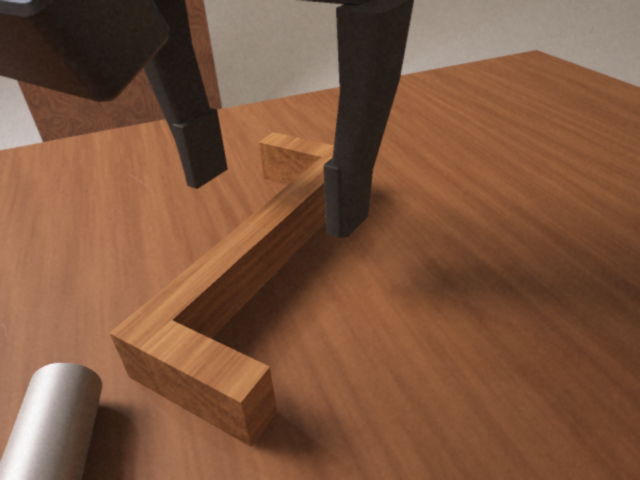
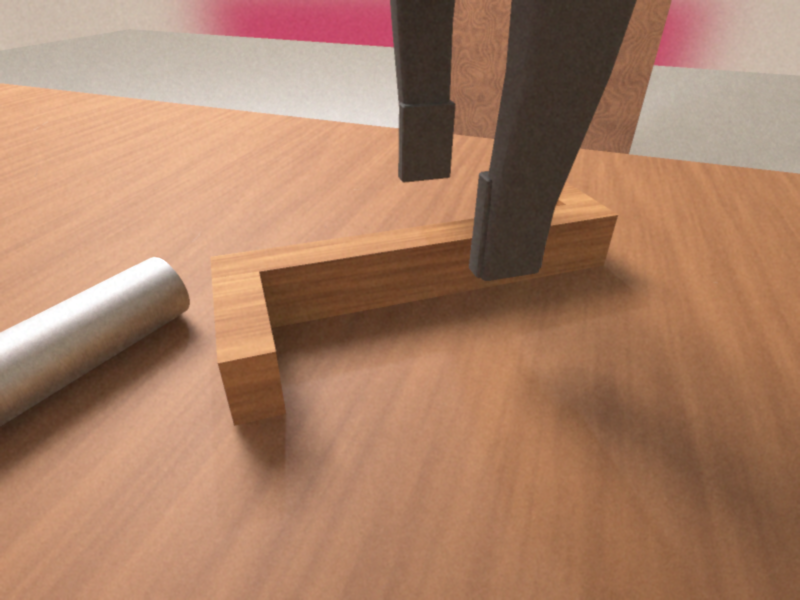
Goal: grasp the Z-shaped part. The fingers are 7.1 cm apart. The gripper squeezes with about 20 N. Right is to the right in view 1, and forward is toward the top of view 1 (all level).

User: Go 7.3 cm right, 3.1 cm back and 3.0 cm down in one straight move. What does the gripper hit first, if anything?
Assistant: The Z-shaped part
